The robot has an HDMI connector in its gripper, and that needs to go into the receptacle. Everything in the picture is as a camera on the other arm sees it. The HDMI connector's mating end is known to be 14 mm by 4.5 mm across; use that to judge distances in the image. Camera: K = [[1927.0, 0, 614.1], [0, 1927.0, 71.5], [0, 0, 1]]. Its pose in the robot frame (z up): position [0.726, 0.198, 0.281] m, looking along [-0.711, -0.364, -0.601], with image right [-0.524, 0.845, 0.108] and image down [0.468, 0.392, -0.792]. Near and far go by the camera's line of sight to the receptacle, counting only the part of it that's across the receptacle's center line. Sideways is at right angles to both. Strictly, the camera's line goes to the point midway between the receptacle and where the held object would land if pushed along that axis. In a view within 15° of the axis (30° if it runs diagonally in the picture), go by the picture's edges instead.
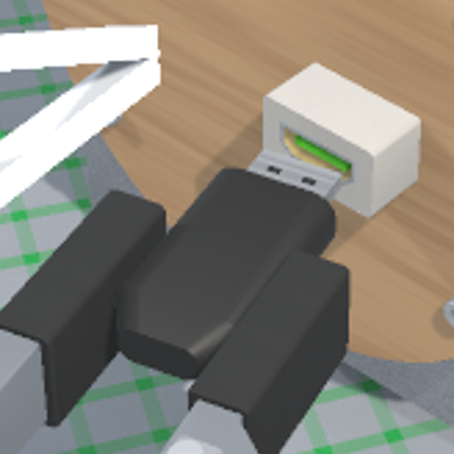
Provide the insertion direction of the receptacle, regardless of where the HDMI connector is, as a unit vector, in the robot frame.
[-1.00, 0.04, 0.00]
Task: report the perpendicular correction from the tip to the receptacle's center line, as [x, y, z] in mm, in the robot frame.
[0.0, -0.7, -0.1]
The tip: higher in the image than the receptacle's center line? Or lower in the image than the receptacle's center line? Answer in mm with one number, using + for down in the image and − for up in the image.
+0.5
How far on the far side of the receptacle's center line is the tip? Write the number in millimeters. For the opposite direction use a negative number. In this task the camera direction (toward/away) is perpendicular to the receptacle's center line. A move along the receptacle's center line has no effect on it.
-0.5
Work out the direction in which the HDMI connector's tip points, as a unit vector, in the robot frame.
[-0.98, -0.21, -0.01]
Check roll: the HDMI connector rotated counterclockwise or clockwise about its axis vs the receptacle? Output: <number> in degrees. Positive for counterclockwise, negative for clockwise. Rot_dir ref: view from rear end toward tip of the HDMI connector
0
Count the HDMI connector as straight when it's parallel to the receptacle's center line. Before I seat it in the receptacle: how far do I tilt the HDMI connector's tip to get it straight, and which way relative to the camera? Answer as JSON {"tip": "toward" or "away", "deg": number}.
{"tip": "toward", "deg": 9}
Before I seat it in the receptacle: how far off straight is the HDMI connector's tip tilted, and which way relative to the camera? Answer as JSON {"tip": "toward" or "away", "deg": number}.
{"tip": "away", "deg": 9}
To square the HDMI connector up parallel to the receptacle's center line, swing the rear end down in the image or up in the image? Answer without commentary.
Up
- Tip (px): [303, 170]
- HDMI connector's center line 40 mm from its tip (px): [179, 328]
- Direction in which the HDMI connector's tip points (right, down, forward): [0.33, -0.54, 0.78]
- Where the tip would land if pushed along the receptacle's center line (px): [320, 158]
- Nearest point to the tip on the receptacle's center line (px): [300, 169]
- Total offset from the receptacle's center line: 0.7 mm
